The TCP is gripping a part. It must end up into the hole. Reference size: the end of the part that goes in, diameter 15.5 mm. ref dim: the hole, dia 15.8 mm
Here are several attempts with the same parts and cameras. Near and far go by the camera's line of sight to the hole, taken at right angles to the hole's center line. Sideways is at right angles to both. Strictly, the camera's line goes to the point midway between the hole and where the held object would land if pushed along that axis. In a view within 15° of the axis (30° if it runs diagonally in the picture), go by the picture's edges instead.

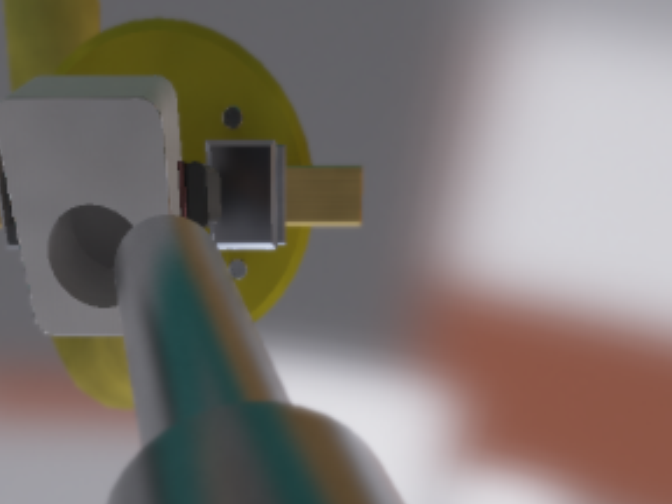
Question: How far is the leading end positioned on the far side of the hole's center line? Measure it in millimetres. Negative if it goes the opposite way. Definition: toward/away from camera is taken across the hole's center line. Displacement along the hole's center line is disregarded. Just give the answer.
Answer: -10

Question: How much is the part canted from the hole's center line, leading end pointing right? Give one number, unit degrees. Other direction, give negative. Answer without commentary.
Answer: -10
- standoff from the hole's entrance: 16 mm

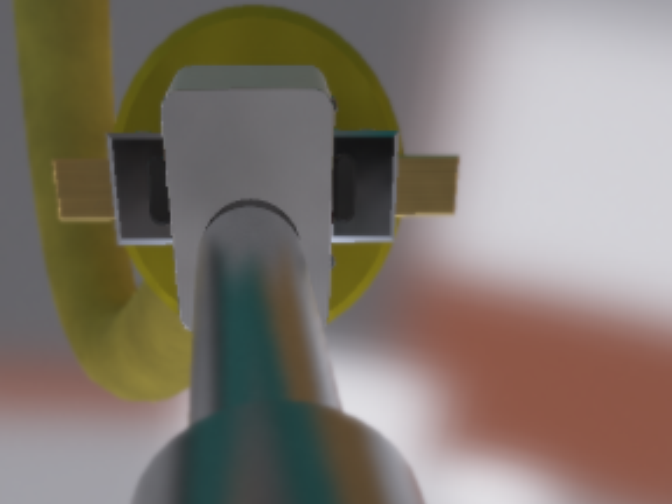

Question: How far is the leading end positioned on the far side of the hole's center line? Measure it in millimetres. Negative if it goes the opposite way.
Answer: -3

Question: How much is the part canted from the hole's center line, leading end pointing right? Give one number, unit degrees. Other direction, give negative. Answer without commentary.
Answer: -3
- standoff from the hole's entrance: 12 mm

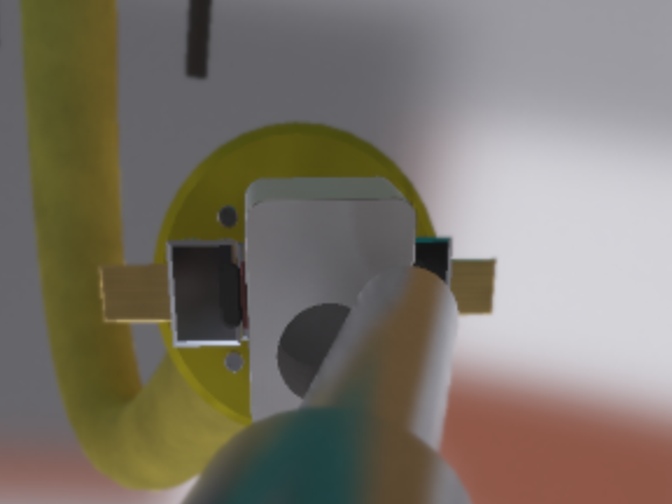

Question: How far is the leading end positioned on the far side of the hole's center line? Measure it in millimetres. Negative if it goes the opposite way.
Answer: -1

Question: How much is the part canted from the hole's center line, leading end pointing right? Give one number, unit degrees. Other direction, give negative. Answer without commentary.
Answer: 13
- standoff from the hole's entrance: 4 mm

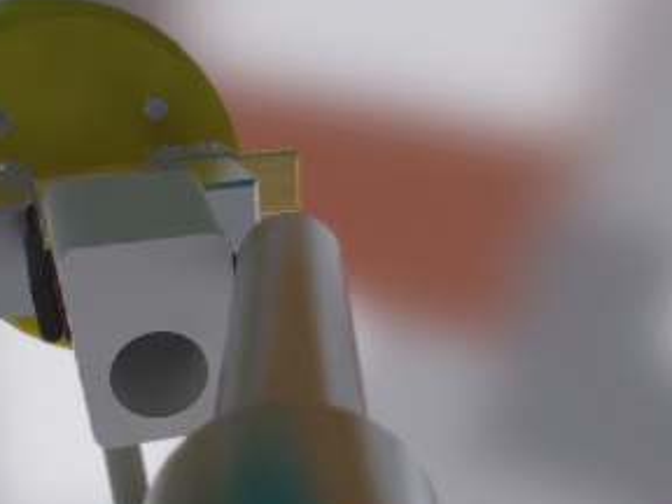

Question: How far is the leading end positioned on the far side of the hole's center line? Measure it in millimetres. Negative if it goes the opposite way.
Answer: -10

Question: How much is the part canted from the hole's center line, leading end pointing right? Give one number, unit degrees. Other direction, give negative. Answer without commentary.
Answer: 12
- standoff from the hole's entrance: 3 mm
